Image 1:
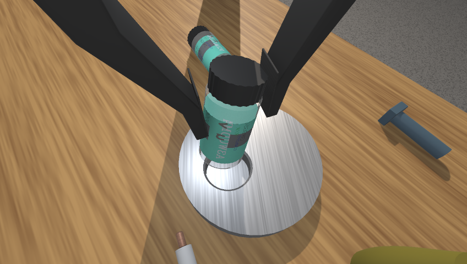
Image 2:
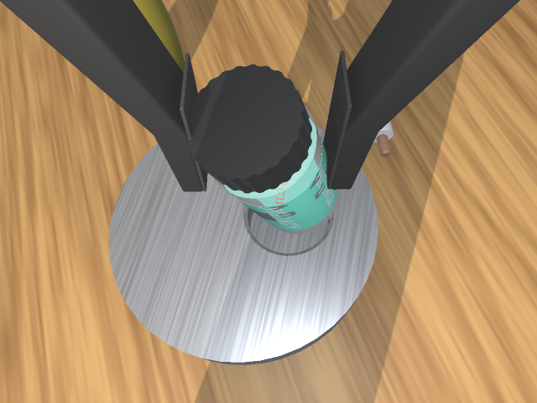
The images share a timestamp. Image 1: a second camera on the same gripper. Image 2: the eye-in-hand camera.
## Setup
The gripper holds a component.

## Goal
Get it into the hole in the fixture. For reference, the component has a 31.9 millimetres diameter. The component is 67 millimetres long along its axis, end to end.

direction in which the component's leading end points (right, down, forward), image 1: [-0.18, 0.69, 0.70]
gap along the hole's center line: 23.3 mm
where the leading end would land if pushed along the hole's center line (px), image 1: (221,165)
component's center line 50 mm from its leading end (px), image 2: (262,147)
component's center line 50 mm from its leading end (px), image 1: (233,97)
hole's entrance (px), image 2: (288,212)
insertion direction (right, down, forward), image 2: [0.08, 0.42, 0.90]
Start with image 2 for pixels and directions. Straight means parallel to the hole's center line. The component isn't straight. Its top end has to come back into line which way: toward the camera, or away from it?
away
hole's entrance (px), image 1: (228,166)
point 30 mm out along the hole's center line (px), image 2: (286,181)
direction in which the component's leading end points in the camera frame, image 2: [0.28, 0.26, 0.92]
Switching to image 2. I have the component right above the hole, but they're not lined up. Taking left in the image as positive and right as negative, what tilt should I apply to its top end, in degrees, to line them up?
-12°
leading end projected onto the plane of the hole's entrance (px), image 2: (299,217)
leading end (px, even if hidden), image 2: (299,194)
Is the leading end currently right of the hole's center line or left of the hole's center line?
right
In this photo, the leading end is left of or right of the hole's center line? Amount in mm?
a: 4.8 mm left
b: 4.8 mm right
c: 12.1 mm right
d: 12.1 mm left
b
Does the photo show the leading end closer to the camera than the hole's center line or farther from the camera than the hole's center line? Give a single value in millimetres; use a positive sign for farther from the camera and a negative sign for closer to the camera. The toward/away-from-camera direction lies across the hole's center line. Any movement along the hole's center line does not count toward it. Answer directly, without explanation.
-2.9
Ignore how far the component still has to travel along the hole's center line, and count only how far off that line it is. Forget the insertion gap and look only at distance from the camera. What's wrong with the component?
Too close to the camera.
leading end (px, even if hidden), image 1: (220,152)
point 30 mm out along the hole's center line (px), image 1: (228,149)
